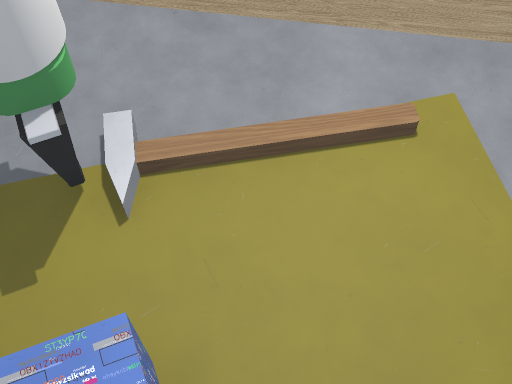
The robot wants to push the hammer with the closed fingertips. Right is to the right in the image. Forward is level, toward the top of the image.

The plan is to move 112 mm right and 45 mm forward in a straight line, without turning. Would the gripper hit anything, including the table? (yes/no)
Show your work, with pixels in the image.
Path of the gripper's tip: [75, 177] to [221, 128]
Height above the table: 11 mm to 11 mm
After 19 mm, a finger hits the hammer at [106, 163].
Answer: yes
